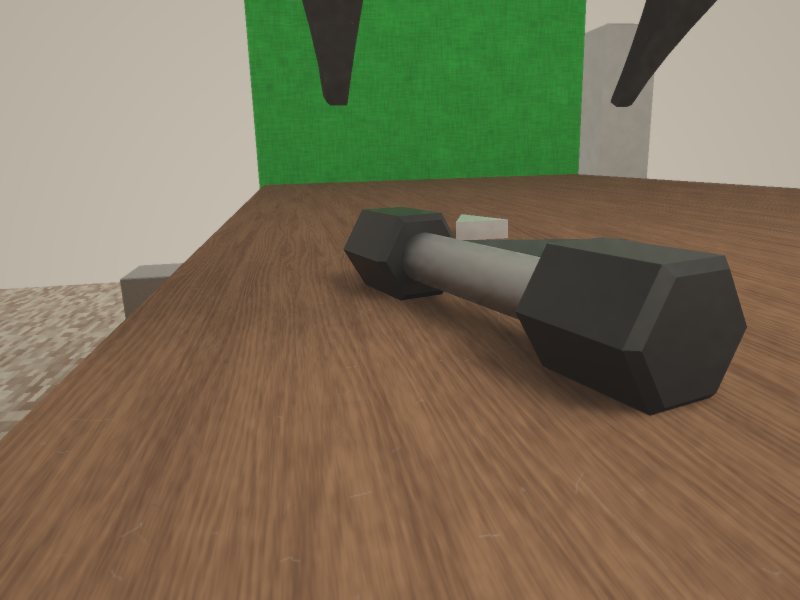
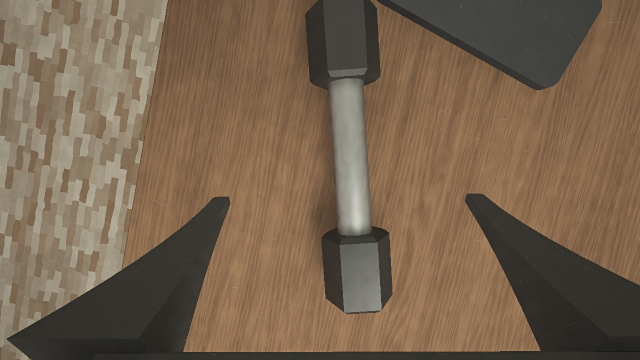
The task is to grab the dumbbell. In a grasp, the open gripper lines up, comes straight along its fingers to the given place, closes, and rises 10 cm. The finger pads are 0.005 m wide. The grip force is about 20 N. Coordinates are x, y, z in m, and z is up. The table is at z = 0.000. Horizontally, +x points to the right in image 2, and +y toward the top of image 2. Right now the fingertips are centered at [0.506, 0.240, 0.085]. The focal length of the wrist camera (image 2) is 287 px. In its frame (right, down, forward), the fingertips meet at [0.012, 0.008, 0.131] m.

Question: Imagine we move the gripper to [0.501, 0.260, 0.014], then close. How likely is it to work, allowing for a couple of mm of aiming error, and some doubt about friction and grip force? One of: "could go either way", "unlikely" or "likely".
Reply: likely

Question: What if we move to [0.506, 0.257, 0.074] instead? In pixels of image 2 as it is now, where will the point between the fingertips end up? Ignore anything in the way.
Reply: [345, 160]

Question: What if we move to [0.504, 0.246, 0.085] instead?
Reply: [342, 183]

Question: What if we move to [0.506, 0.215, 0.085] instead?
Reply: [346, 252]

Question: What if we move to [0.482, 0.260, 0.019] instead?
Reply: [303, 156]

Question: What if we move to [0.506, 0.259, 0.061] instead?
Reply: [343, 157]

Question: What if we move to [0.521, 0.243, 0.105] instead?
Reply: [389, 197]

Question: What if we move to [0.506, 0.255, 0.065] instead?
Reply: [344, 163]

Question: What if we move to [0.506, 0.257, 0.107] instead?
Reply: [351, 161]
